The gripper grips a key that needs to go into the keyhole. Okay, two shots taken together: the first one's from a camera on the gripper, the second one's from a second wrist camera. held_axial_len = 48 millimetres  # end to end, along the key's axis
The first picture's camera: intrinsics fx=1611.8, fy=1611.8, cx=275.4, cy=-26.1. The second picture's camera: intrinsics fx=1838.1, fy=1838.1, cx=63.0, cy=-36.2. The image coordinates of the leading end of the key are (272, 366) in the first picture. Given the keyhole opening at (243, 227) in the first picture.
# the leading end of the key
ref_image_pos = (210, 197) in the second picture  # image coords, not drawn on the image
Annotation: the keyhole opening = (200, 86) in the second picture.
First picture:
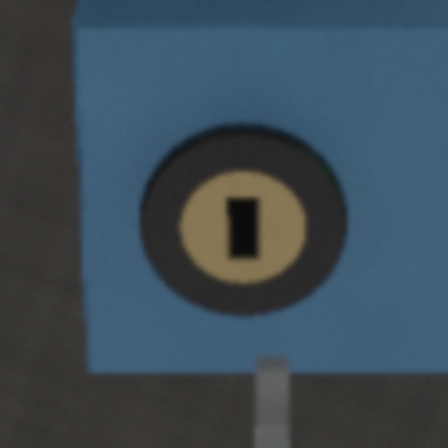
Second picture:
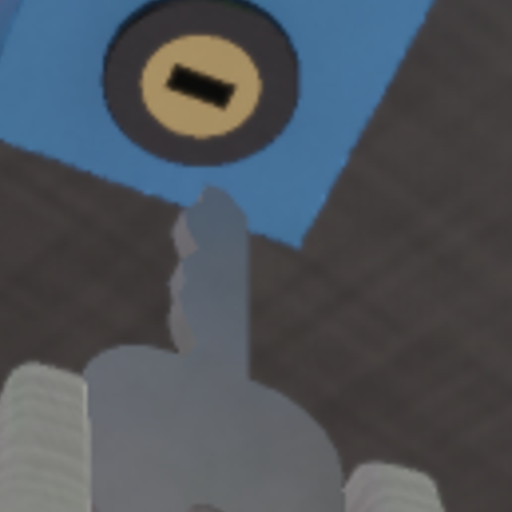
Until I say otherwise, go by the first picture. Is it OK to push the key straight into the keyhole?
No. Shift the key 3 mm left. Then push it straight in.
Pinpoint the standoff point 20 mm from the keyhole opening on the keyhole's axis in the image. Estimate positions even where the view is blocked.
(239, 336)
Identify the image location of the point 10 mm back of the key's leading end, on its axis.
(272, 436)
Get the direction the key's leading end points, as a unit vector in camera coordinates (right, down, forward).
[0.00, -0.33, 0.94]
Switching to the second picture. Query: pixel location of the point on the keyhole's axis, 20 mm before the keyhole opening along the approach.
(196, 194)
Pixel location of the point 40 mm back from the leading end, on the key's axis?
(201, 505)
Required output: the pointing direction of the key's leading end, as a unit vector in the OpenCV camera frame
[0.09, -0.46, 0.88]
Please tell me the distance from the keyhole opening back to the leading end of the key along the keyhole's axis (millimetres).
24 mm
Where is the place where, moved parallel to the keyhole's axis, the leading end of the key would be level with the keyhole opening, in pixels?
(214, 66)
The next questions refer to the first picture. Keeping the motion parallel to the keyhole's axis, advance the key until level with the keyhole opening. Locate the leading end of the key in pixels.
(272, 230)
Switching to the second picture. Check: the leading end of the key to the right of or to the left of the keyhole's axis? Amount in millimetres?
Right, 1 mm
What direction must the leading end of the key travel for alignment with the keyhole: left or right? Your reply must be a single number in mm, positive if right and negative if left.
-1
